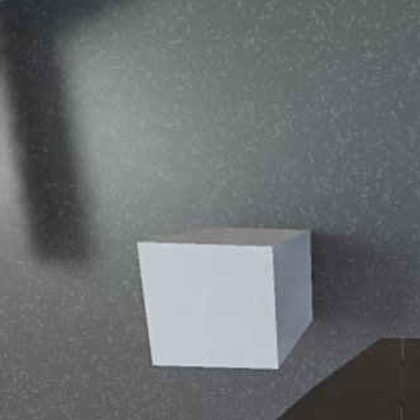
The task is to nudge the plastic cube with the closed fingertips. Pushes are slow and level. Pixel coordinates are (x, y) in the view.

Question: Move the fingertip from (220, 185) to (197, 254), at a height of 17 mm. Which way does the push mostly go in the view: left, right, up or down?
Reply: down

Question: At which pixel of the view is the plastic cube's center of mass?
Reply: (241, 288)

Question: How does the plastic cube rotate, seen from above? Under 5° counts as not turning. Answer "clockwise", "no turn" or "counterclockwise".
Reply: counterclockwise
